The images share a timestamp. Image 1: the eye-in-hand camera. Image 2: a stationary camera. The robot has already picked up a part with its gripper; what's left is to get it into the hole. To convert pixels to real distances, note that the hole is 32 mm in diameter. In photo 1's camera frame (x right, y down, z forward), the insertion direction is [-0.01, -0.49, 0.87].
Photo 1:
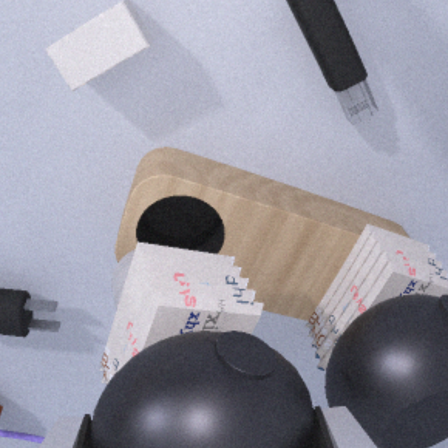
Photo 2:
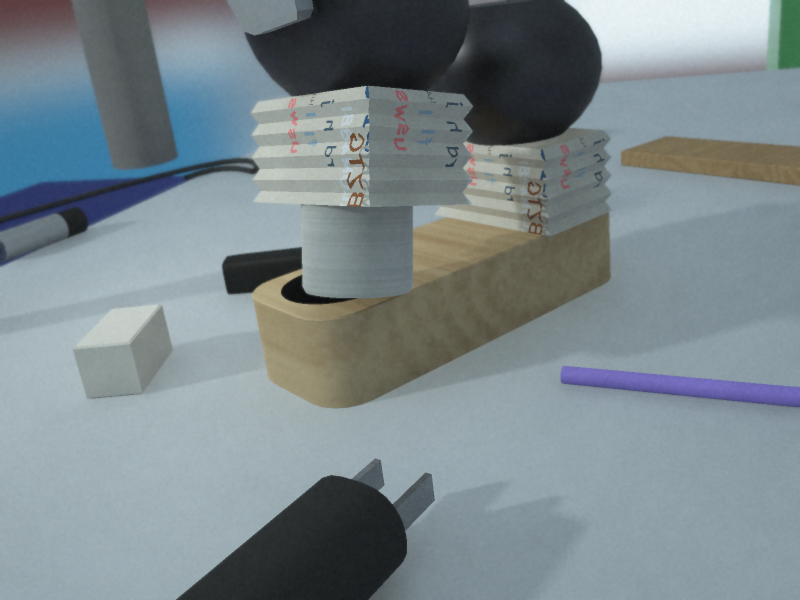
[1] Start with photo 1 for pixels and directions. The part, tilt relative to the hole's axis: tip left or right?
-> left
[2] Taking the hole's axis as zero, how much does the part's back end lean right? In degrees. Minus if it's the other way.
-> 14
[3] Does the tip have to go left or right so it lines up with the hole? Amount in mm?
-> right, 10.0 mm
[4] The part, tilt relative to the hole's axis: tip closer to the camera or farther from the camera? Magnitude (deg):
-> farther, 2°
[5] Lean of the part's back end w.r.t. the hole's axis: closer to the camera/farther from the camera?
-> closer
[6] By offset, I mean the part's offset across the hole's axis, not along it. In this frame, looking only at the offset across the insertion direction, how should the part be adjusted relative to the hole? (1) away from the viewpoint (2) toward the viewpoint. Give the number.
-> 2
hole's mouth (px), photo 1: [180, 235]
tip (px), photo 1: [150, 277]
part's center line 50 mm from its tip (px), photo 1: [183, 375]
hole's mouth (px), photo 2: [335, 283]
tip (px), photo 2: [357, 290]
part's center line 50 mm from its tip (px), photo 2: [356, 99]
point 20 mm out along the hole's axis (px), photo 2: [324, 217]
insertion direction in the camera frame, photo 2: [0.12, 0.93, 0.36]
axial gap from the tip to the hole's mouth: 3.6 mm
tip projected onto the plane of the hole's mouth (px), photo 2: [359, 303]
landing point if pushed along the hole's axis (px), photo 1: [150, 271]
